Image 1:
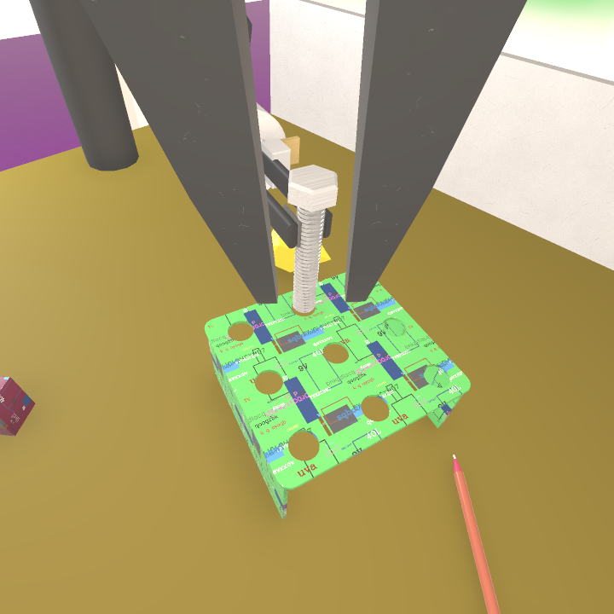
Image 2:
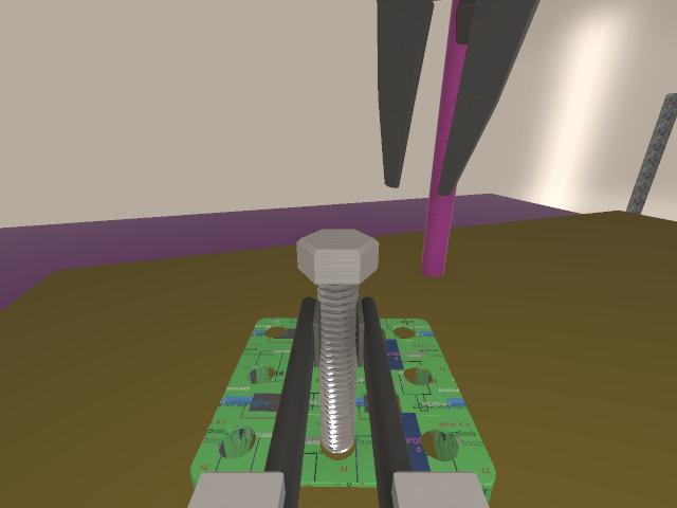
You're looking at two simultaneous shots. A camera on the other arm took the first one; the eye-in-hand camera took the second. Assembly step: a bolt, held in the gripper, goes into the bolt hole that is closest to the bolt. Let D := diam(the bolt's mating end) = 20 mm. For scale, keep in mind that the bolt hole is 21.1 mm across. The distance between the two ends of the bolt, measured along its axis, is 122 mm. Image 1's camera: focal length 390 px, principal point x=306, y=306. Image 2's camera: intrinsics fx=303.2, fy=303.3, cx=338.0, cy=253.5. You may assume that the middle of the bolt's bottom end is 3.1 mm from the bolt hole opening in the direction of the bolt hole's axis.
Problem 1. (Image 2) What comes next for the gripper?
It's lined up and straight, so push it straight in.

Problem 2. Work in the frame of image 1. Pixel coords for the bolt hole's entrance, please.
x=303, y=307

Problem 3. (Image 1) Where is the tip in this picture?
x=303, y=305

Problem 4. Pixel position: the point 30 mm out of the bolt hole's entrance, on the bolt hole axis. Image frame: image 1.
x=305, y=282

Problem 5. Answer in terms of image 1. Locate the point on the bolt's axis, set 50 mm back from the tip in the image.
x=307, y=261

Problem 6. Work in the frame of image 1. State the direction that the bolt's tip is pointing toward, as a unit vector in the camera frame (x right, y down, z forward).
[-0.06, 0.67, 0.74]

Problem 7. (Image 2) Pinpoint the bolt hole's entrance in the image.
x=337, y=442

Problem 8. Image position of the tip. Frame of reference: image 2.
x=337, y=438

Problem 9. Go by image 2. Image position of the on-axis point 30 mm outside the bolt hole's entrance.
x=337, y=403

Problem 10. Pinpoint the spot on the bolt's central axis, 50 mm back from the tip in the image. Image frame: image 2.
x=337, y=369

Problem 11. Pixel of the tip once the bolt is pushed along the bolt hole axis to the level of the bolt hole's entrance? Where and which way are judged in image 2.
x=337, y=441

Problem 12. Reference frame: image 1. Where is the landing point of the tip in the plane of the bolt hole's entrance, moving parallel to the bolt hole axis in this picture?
x=303, y=307
